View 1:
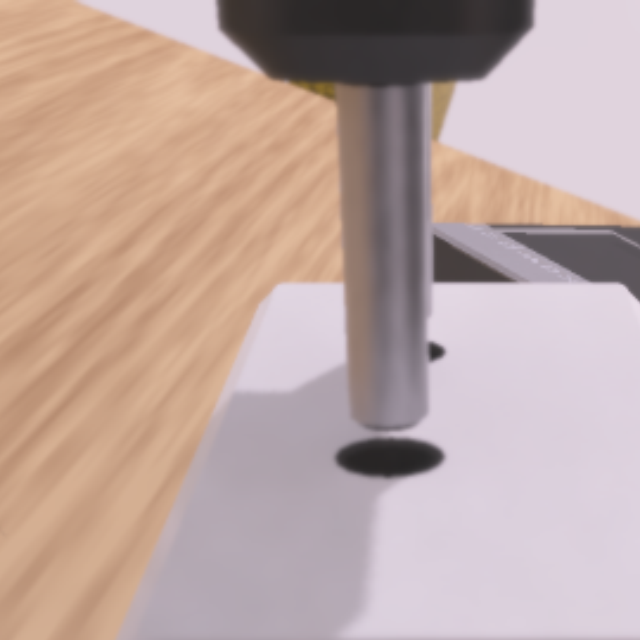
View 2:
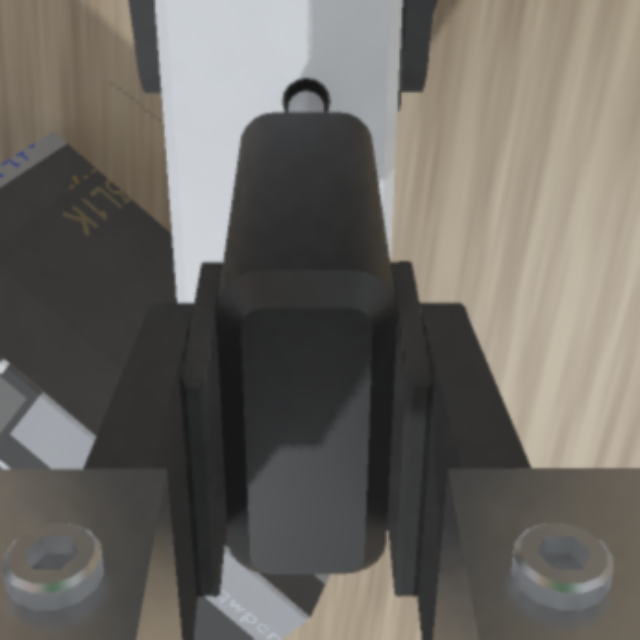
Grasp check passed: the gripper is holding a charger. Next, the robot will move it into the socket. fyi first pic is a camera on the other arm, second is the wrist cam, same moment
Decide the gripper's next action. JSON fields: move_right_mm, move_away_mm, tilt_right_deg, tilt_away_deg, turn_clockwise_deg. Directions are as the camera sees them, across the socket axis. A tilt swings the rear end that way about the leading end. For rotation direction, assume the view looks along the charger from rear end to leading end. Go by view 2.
{"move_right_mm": 0.0, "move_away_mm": 0.0, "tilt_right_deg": 0, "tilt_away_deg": 0, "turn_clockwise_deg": 0}
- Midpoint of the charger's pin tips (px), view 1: (395, 366)
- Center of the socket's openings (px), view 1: (395, 399)
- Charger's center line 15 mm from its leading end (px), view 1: (389, 98)
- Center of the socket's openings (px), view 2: (306, 170)
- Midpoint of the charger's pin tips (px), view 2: (306, 177)
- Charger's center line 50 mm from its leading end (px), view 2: (306, 402)
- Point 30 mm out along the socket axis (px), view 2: (306, 281)
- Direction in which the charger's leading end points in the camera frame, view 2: [0.00, -0.51, 0.86]
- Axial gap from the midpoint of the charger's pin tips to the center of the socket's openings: 2.1 mm
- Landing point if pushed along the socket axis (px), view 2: (306, 170)
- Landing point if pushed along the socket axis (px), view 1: (395, 399)
